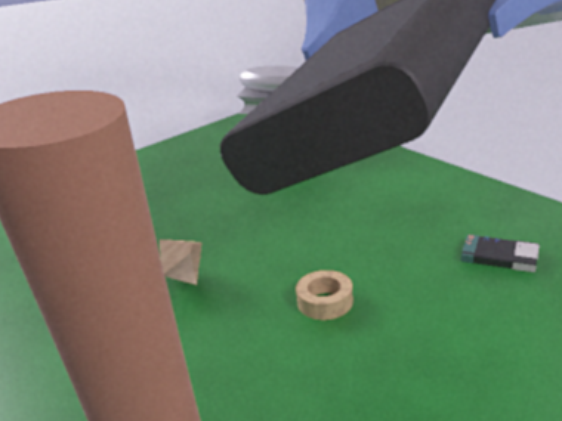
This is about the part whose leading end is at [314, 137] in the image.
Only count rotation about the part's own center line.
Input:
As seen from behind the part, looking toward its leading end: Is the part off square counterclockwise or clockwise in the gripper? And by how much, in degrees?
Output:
clockwise, 14 degrees

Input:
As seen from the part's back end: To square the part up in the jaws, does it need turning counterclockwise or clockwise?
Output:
counterclockwise
